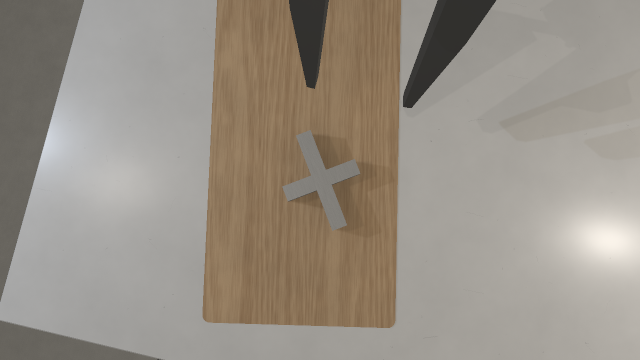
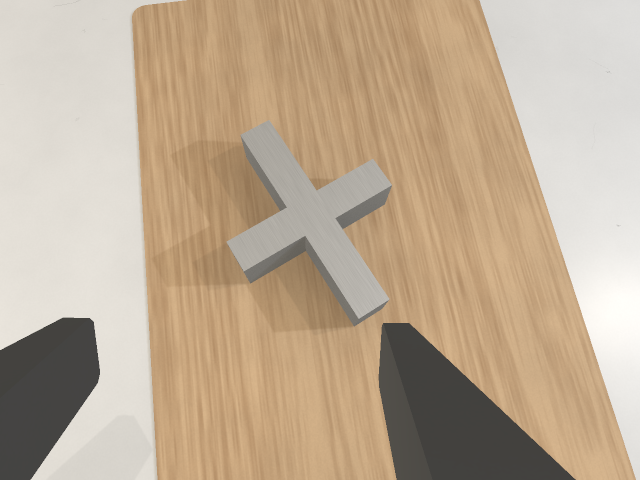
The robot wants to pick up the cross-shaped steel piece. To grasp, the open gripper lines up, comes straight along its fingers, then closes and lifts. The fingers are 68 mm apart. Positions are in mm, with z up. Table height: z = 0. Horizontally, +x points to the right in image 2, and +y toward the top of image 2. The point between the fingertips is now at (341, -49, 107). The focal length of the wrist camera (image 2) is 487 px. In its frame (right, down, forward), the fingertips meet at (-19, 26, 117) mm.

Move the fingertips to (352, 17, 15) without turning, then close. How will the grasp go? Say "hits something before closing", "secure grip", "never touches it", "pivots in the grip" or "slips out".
secure grip

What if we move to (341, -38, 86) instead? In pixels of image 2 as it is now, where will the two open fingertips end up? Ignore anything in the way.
(132, 316) and (369, 320)

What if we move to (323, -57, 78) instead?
(74, 385) and (308, 389)

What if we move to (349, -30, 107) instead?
(140, 270) and (409, 275)

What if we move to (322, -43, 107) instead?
(22, 324) and (302, 328)
